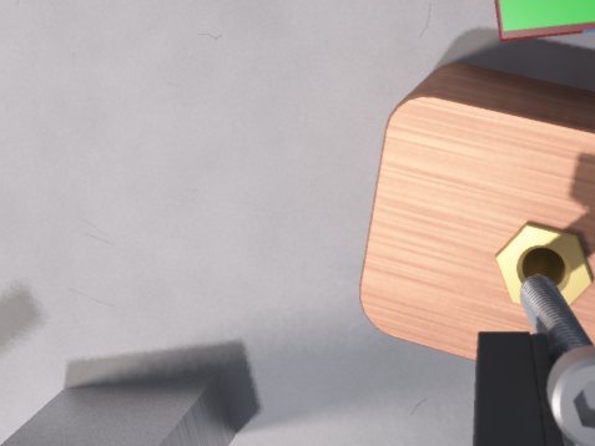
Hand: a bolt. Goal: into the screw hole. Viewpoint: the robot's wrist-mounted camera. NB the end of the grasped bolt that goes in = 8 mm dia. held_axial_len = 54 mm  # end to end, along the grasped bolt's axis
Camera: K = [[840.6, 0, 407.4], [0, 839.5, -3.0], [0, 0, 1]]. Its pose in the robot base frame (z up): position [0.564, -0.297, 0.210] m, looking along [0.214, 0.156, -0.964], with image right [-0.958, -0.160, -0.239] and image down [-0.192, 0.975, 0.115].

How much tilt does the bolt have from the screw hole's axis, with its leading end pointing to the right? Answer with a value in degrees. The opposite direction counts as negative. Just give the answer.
-12
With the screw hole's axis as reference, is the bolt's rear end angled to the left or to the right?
Right
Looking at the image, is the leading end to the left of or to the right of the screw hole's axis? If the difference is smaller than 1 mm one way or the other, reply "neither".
neither
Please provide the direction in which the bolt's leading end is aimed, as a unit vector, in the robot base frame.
[0.20, 0.22, -0.95]
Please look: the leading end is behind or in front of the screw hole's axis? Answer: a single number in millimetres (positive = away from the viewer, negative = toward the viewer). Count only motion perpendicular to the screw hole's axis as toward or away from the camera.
0
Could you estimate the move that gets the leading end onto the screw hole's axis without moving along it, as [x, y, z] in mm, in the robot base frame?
[-0.1, -0.1, 0.0]
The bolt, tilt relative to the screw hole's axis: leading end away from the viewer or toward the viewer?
Away
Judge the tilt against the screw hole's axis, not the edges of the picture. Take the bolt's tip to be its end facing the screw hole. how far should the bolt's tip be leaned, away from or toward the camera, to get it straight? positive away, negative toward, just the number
-13°
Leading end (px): [538, 293]
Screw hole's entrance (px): [543, 270]
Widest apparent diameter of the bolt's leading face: 39 px
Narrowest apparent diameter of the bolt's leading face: 38 px
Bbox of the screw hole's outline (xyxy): [521, 249, 565, 291]
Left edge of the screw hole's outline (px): [521, 264]
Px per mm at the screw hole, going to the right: 4.8
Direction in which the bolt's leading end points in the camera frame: [0.00, 0.07, 1.00]
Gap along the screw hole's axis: 11 mm
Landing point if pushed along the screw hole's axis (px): [542, 270]
